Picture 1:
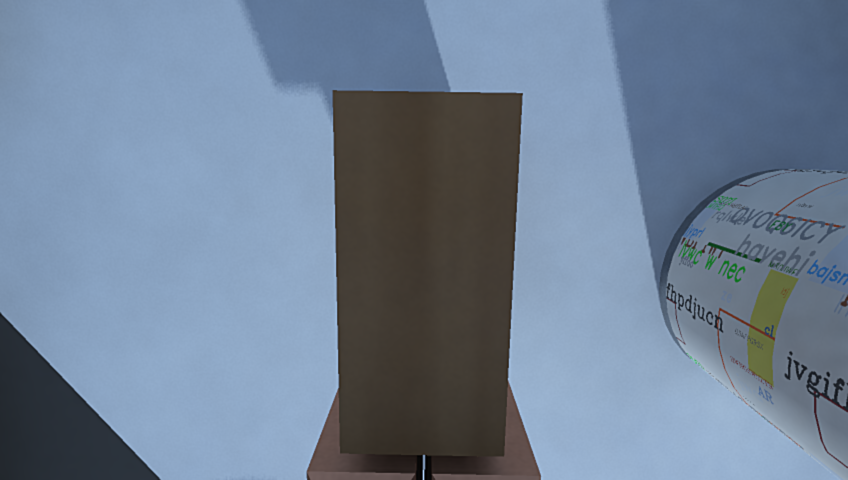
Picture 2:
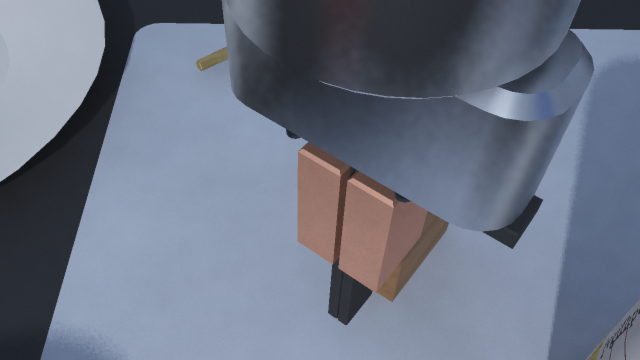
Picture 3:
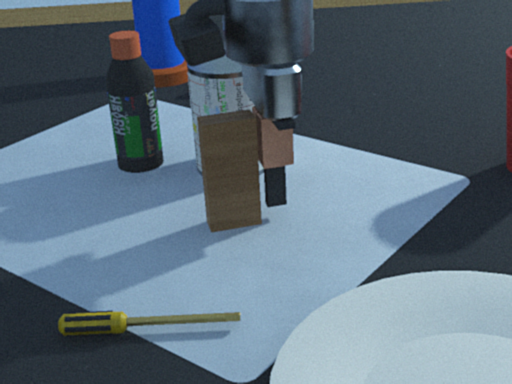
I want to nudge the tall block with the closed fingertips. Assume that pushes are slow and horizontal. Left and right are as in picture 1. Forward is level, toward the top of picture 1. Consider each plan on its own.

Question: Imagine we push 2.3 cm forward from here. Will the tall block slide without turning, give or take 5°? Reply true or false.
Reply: true

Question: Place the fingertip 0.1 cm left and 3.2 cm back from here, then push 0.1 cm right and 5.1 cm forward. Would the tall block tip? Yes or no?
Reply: No

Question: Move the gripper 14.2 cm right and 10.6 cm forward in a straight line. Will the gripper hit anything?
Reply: Yes.

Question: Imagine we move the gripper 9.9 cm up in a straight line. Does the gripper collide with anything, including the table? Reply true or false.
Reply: false

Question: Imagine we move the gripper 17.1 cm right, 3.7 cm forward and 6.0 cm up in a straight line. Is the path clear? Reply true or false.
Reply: false

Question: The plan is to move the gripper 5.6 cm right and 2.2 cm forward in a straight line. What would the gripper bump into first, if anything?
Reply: The tall block
